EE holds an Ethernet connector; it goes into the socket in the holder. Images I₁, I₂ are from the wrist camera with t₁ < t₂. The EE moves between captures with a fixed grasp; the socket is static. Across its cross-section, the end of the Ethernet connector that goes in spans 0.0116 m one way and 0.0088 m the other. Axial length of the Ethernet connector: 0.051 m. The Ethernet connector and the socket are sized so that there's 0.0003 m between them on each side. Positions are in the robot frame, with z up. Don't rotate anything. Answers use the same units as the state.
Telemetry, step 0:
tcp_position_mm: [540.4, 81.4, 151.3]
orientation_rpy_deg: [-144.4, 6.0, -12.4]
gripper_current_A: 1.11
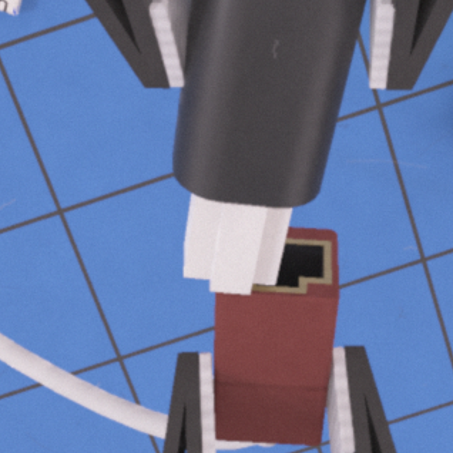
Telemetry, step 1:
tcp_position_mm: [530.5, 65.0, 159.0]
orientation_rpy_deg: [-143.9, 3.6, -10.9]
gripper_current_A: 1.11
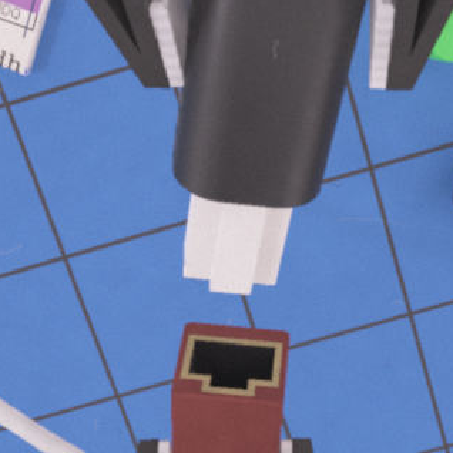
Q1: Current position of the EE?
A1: [530.5, 65.0, 159.0]
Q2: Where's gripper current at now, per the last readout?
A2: 1.11 A
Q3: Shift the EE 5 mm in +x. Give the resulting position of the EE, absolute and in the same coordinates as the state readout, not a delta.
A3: [535.5, 65.0, 159.0]
